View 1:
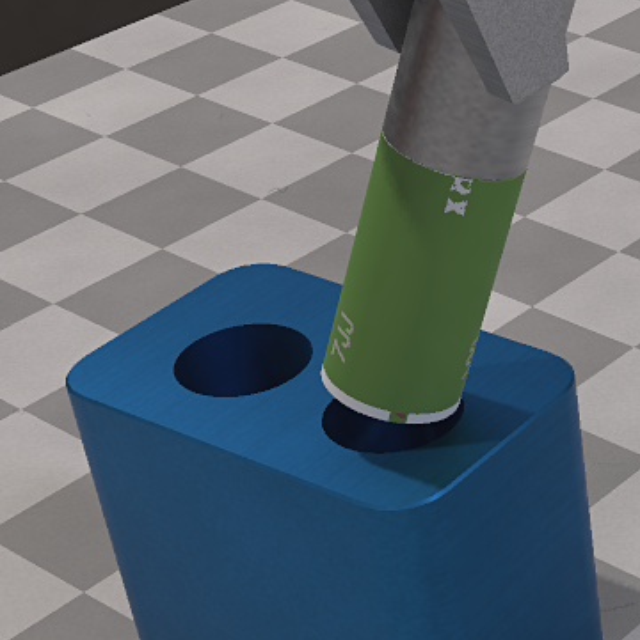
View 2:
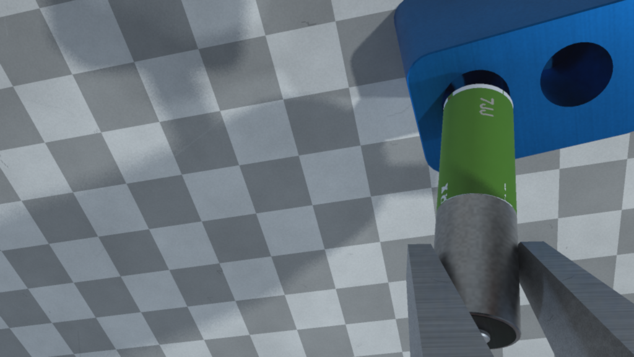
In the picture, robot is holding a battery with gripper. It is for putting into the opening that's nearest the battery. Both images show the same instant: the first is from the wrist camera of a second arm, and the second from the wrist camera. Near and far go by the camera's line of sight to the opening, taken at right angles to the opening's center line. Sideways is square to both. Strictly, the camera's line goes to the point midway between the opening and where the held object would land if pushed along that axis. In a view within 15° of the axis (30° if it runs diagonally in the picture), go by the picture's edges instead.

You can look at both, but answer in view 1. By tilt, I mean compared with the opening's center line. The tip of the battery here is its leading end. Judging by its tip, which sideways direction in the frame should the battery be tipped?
Right
